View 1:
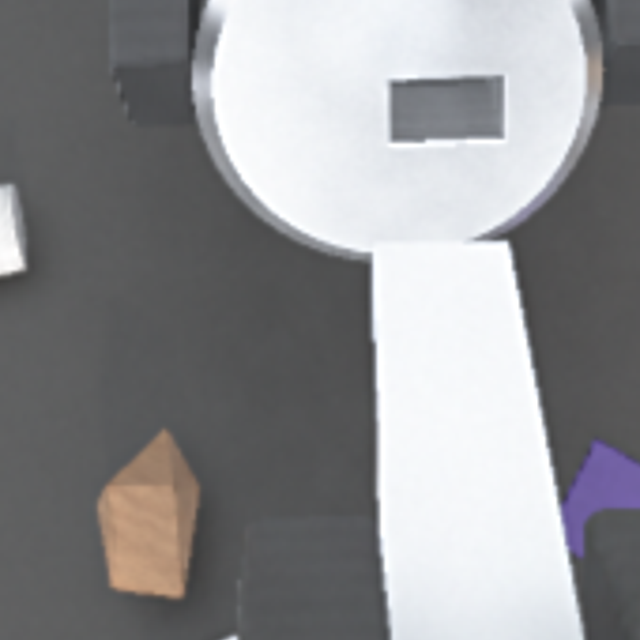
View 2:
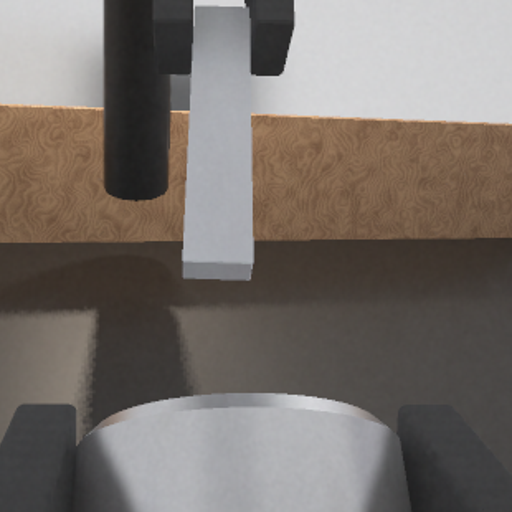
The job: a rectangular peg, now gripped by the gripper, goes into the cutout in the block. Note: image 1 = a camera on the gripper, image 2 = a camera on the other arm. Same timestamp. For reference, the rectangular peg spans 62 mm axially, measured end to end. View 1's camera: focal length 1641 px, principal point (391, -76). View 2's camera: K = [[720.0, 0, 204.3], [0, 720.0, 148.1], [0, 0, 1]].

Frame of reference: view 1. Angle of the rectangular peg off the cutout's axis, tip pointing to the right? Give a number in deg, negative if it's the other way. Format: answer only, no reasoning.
2
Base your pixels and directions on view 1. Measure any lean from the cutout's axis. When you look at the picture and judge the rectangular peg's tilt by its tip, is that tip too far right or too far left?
The tip is too far right.
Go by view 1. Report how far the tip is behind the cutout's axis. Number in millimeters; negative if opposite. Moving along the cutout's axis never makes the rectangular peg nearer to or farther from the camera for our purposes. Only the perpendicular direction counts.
3
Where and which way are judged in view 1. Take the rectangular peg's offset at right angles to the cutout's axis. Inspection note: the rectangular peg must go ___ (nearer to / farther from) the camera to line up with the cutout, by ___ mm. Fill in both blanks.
Nearer to, 3 mm
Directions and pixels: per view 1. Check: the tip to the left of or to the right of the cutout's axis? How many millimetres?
4 mm left
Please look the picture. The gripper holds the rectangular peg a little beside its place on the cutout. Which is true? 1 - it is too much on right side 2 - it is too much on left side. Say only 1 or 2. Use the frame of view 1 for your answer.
2
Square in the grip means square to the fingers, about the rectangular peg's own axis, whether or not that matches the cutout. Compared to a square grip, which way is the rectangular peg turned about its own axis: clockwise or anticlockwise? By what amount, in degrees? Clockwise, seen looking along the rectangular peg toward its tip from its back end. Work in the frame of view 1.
0°
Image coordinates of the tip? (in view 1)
(440, 276)
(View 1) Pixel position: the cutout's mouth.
(447, 110)
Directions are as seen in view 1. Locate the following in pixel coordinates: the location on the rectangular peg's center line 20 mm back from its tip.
(453, 398)
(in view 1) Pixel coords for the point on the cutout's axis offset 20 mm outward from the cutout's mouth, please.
(466, 192)
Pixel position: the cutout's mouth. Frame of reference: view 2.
(200, 441)
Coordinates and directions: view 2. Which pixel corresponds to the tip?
(217, 271)
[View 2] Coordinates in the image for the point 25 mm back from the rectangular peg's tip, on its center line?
(219, 153)
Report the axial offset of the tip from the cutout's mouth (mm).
29
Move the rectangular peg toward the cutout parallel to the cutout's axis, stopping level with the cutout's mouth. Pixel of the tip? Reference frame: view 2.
(221, 447)
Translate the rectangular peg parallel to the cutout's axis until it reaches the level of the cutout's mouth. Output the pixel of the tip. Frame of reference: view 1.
(416, 145)
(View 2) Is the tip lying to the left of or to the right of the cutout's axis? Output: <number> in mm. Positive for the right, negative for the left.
3
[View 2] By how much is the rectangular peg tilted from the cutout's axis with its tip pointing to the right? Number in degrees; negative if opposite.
-2
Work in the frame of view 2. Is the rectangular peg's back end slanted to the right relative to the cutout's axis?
Yes
